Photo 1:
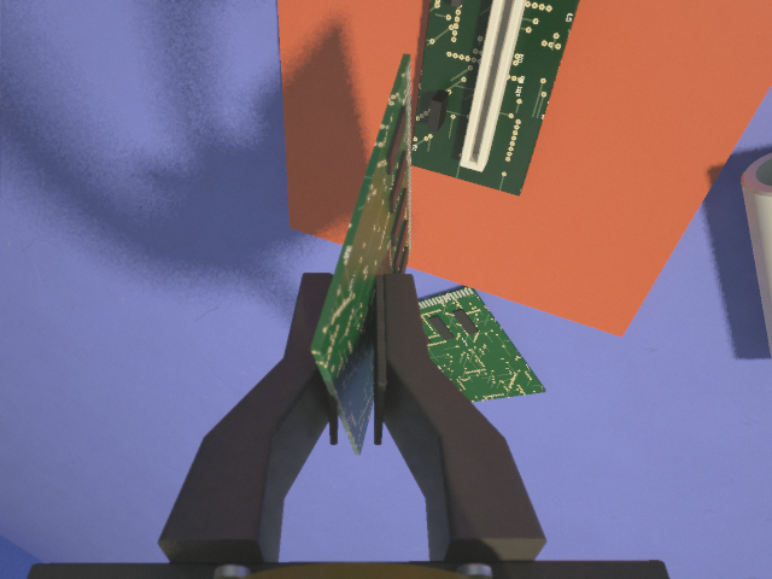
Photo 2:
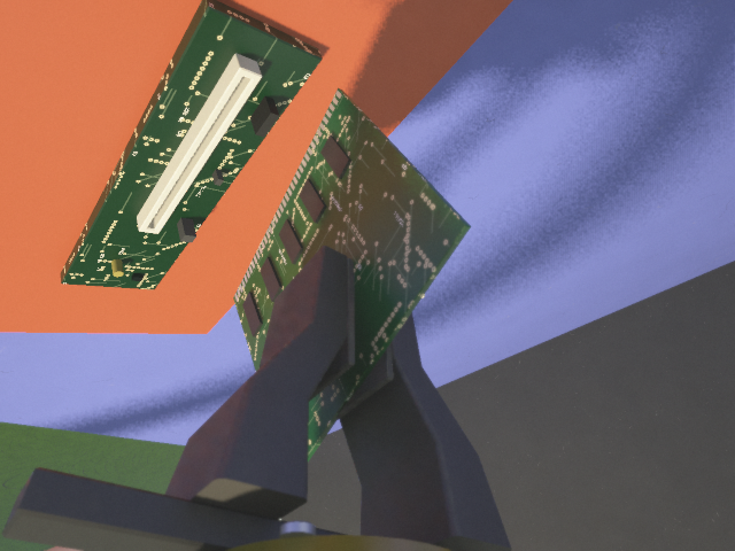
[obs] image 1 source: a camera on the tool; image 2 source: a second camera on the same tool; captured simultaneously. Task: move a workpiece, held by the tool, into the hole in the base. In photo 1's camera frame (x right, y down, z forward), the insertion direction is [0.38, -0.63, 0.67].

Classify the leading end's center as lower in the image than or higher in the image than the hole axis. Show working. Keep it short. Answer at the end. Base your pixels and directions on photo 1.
Leading end at (408, 171), hole at (497, 44)
Gap along the axis ≈ 35.7 mm
Pushed straight in, it lands at (446, 114)
Its miss has a component of 77.7 px down in the image
Scale that way ≈ 3.26 px/mm
Offset = 77.7 / 3.26 = 23.8 mm
=> lower
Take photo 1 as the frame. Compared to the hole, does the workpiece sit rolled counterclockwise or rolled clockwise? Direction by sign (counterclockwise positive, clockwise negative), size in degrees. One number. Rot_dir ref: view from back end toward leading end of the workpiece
+2
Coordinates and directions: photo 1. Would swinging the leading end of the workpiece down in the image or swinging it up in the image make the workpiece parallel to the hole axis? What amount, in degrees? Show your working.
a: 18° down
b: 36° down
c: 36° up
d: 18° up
Leading end at (408, 171)
50 mm back along its center line: (364, 335)
If it were straight, that would be at (328, 288)
The difference has a component of 47.3 px down in the image
At about 3.08 px/mm, that's 47.3 / 3.08 = 15.4 mm
Its back end leans asin(15.4 / 50) = 18° that way, so its leading end points up in the image
=> a
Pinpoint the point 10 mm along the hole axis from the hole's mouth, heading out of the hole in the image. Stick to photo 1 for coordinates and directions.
(489, 57)
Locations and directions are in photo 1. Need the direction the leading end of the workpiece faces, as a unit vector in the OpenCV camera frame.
[0.23, -0.86, 0.46]
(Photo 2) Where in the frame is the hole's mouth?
(193, 163)
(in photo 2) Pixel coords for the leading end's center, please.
(282, 203)
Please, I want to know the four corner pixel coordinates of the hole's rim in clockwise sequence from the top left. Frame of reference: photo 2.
(242, 79), (250, 81), (155, 228), (148, 227)
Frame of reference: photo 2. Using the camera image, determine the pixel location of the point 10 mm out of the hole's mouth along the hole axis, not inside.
(198, 184)
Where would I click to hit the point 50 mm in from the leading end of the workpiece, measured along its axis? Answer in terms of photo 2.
(337, 310)
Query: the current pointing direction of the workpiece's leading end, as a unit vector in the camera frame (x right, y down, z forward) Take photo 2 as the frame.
[-0.37, -0.60, 0.71]
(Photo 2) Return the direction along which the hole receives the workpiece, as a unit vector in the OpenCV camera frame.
[-0.32, -0.83, 0.46]
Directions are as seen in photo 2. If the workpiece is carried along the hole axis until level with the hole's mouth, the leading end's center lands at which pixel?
(255, 122)
